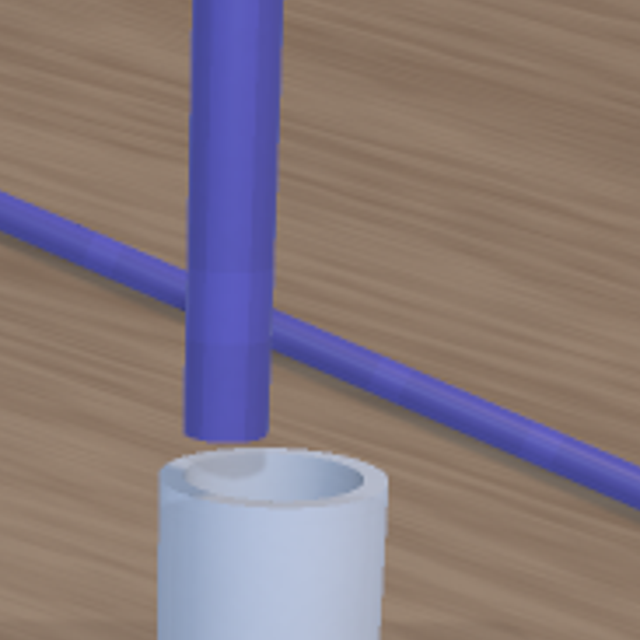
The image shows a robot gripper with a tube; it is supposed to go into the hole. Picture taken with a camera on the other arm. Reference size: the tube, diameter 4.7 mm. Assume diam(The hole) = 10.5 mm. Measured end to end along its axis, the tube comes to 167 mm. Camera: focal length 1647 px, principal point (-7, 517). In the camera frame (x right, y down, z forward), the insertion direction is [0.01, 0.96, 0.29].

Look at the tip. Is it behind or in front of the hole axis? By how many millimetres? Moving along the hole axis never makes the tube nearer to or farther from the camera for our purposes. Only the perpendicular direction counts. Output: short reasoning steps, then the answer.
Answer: Tip at (225, 432), hole at (272, 476)
Gap along the axis ≈ 3.6 mm
Pushed straight in, it lands at (223, 494)
Its miss has a component of 20.1 px toward the viewer
Scale that way ≈ 4.7 px/mm
Offset = 20.1 / 4.7 = 4.3 mm
Answer: in front, 4.3 mm
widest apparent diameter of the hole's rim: 180 px
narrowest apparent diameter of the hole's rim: 47 px
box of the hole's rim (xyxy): [183, 453, 363, 501]
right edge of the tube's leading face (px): (268, 433)
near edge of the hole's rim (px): (273, 500)
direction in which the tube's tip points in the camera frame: [0.01, 0.96, 0.29]
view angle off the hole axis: 75 degrees
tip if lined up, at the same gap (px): (274, 415)
